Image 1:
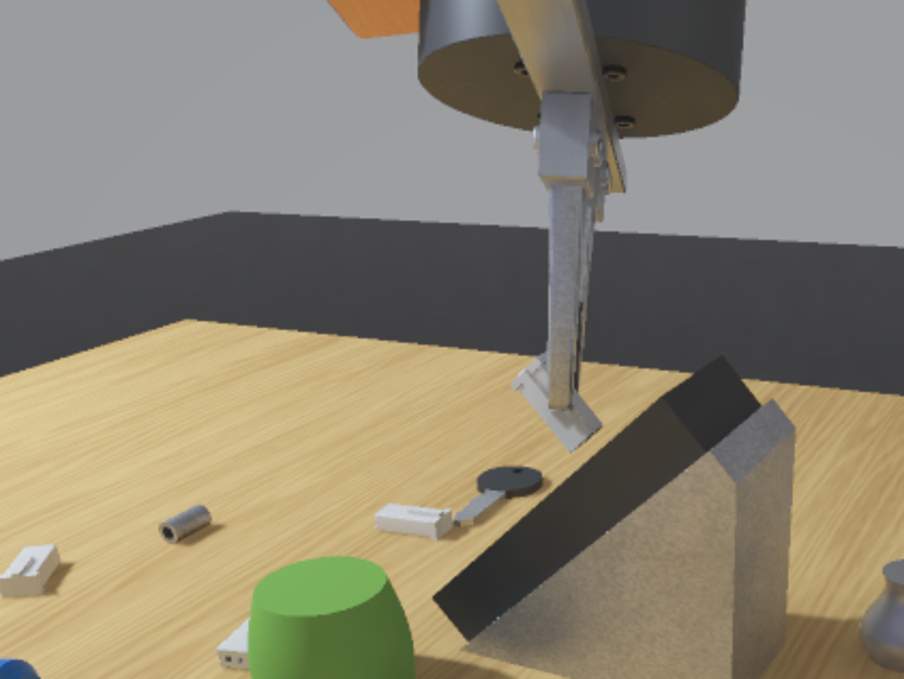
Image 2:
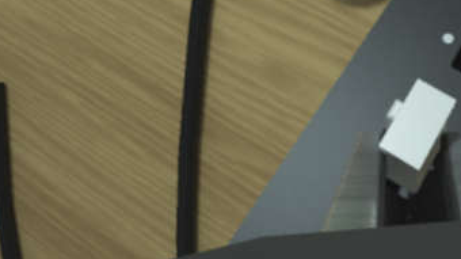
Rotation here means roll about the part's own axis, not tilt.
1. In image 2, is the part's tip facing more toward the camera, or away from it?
Away

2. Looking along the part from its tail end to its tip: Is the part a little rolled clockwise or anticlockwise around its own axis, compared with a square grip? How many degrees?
Clockwise, 31°
